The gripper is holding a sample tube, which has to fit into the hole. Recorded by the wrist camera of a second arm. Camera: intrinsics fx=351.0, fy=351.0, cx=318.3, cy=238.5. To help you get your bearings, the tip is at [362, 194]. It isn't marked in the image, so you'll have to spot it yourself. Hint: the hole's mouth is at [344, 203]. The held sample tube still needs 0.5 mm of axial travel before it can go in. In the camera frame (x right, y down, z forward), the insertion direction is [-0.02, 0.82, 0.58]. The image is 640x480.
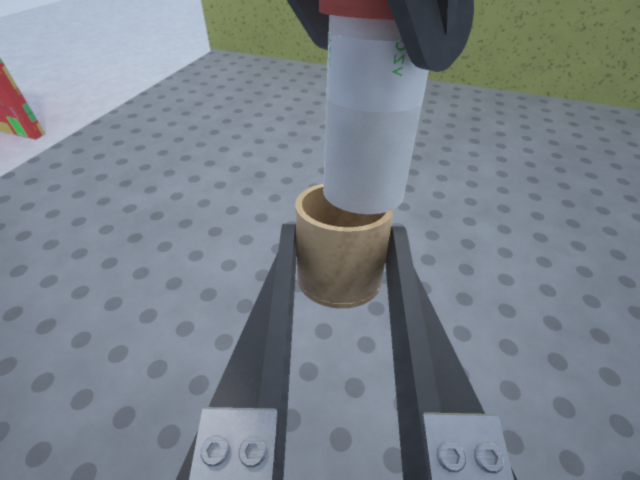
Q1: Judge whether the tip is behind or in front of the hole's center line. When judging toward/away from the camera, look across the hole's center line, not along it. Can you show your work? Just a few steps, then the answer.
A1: Tip at [362, 194], hole at [344, 203]
Gap along the axis ≈ 0.5 mm
Pushed straight in, it lands at [362, 196]
Its miss has a component of 9.2 px away from the viewer
Scale that way ≈ 1.44 px/mm
Offset = 9.2 / 1.44 = 6.4 mm
Answer: Behind
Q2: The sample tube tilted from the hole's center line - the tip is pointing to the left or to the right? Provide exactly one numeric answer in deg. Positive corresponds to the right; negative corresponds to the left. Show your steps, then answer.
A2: Tip at [362, 194]
50 mm back along its center line: [382, 24]
If it were straight, that would be at [380, 24]
The difference has a component of 2.1 px to the right
At about 3.9 px/mm, that's 2.1 / 3.9 = 0.5 mm
Its rear end leans asin(0.5 / 50) = 1° that way, so its tip points to the left
Answer: -1
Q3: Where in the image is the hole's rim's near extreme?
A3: [341, 227]
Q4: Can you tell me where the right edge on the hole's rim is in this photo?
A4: [387, 207]
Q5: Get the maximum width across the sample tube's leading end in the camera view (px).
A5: 72
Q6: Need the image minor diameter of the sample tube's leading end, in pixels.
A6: 35
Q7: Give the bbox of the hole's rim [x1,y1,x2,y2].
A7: [301, 184, 387, 227]
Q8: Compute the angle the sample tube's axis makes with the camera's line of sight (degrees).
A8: 61
